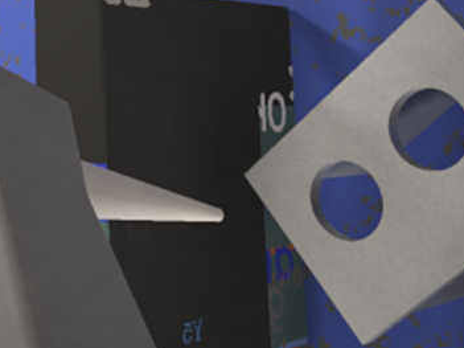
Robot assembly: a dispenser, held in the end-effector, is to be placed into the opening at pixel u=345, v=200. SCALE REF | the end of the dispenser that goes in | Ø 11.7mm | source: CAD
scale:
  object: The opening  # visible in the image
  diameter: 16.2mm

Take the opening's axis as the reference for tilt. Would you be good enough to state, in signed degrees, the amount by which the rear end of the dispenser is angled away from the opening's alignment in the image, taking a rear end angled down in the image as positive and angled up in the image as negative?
-11°

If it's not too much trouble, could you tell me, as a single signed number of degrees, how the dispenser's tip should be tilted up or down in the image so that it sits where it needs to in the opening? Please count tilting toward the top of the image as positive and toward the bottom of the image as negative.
+11°

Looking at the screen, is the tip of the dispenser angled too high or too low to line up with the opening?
Too low

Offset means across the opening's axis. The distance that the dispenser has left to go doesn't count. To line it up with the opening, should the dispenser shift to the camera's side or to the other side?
the camera's side

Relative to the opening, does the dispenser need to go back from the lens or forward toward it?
Forward toward the lens, 11 mm.

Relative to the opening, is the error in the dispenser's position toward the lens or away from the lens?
Away from the lens
